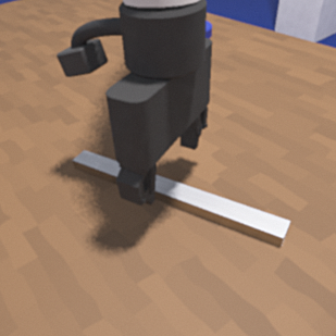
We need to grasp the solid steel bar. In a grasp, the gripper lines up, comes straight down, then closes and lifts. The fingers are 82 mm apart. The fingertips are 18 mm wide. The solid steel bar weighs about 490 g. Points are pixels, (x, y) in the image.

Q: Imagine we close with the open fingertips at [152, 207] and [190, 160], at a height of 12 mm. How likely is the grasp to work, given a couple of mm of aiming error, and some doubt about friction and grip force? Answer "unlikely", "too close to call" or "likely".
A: too close to call
